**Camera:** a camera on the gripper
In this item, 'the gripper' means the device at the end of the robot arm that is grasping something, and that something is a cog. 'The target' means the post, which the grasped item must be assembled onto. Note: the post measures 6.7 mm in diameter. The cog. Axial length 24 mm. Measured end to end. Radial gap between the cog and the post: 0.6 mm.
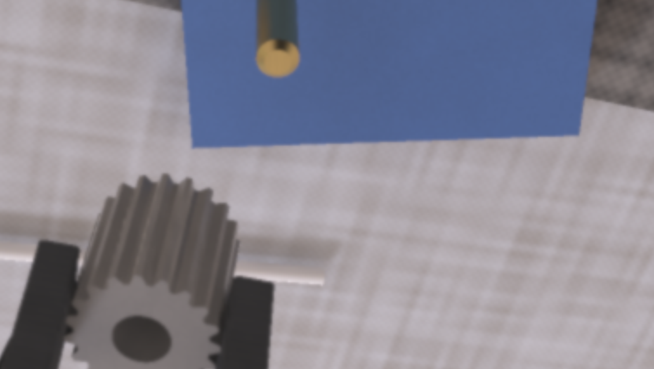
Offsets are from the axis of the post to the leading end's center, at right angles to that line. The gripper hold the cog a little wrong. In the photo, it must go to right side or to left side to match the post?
Right side
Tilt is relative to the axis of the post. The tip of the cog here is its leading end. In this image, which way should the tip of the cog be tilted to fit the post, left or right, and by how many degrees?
Left, 6 degrees
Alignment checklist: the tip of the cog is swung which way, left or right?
right
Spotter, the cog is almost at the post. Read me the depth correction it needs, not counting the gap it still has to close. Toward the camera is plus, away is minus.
+10.9 mm
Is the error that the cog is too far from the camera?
Yes
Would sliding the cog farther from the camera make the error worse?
Yes
